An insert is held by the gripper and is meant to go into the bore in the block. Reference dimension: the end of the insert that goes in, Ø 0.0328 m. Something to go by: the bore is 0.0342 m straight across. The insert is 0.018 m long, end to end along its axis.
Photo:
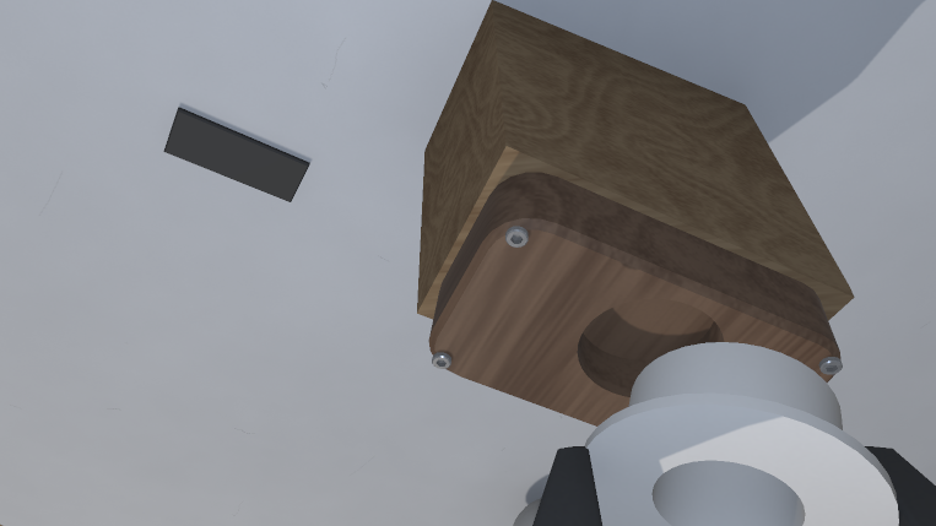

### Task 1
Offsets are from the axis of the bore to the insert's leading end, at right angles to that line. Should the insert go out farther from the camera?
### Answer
Yes

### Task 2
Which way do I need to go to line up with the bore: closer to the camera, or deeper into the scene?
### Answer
Deeper into the scene.

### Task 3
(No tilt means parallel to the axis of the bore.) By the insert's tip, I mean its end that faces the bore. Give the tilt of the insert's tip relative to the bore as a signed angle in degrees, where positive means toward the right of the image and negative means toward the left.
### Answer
+11°

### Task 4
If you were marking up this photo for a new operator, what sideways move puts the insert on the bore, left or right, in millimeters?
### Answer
Left, 13 mm

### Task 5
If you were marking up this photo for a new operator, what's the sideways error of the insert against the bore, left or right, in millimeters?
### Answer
Right, 13 mm
